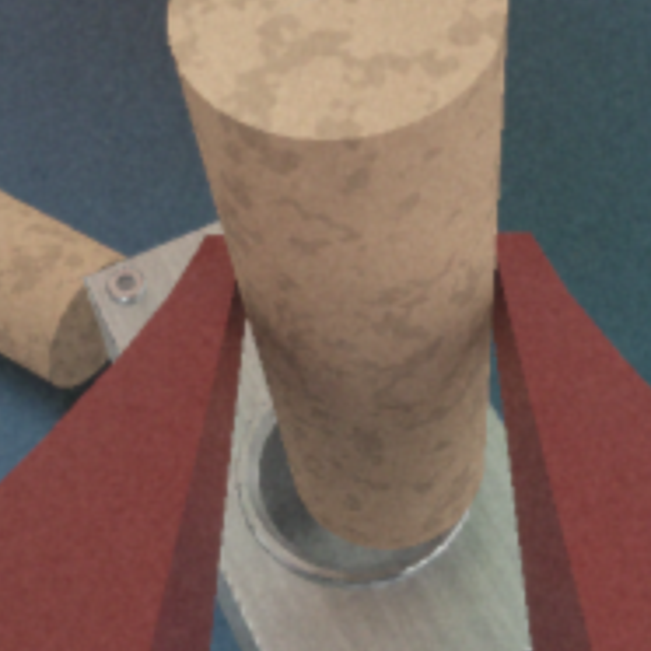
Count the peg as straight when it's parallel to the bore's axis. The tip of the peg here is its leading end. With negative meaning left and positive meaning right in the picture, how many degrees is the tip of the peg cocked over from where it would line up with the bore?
3°
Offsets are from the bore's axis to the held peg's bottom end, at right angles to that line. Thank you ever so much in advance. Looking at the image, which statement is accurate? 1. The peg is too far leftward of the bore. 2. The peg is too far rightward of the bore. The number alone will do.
2
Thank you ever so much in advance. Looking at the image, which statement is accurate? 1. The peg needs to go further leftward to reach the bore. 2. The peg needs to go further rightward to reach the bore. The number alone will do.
1
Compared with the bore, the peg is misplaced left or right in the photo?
Right
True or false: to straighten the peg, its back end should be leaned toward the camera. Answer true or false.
false
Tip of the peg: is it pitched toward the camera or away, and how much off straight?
Away, 2°
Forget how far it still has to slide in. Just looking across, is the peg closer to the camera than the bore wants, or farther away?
closer
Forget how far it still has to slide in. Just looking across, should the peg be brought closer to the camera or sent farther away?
farther away
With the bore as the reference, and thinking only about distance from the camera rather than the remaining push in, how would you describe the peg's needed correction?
Further from the camera
